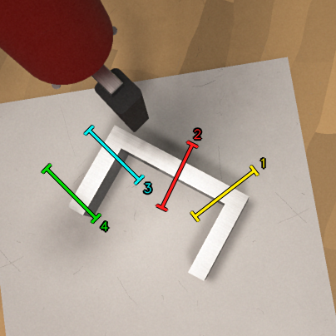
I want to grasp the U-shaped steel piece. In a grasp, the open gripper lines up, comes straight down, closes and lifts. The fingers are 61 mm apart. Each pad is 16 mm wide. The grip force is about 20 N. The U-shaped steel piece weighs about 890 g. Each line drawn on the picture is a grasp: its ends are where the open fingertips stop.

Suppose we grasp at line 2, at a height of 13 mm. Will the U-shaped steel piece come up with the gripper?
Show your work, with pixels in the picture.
Open fingertips: (161, 207) and (192, 144)
Way in: clear.
The fingers overlap it by 18 mm from their tips.
Width at the pads: 14 mm
Once gripped, the pads press on it head-on.
Weight: about 890 g
Center of mass: (168, 190), 19 mm horizontally from the middle of where it's gripped
The pads can hold that.
Answer: Yes
